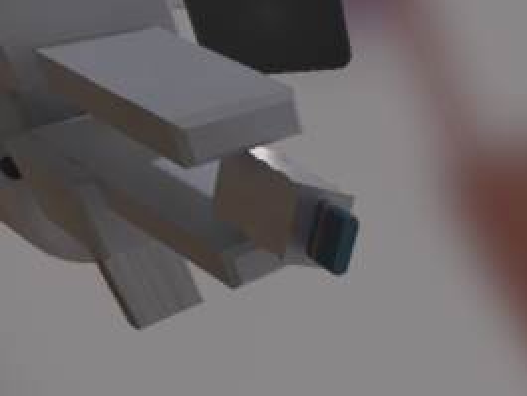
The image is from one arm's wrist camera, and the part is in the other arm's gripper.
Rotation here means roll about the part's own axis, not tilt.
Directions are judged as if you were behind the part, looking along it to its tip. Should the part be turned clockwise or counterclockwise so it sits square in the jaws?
Clockwise
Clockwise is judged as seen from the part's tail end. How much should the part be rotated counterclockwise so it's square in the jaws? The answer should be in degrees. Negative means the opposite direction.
-29.9
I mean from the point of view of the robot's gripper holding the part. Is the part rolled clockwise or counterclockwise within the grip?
Counterclockwise
